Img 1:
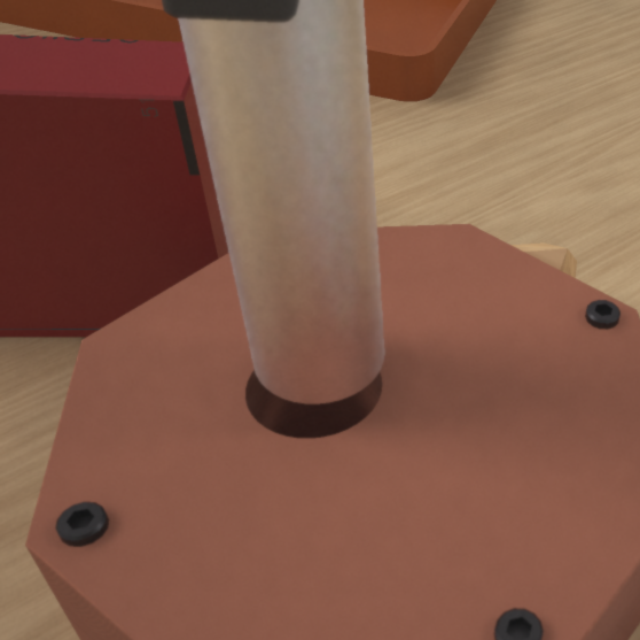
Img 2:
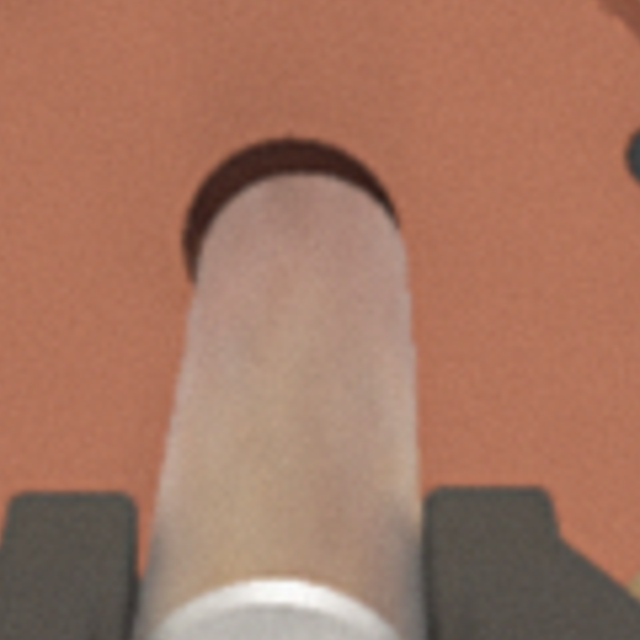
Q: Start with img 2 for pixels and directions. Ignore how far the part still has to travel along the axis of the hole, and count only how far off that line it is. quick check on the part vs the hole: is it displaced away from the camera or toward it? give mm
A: away from the camera, 1.3 mm
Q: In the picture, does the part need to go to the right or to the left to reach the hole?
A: It needs to go to the left.
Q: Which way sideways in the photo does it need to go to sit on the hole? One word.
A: left
